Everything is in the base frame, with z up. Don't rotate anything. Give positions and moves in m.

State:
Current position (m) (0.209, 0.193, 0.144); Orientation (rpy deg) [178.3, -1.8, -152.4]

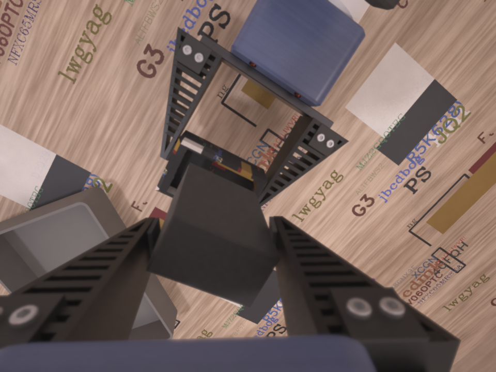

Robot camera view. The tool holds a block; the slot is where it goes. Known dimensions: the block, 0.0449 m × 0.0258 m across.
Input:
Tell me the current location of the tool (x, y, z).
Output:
(0.209, 0.193, 0.144)
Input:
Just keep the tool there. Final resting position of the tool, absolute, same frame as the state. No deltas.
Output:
(0.209, 0.193, 0.144)
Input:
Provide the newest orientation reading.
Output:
[178.3, -1.8, -152.4]
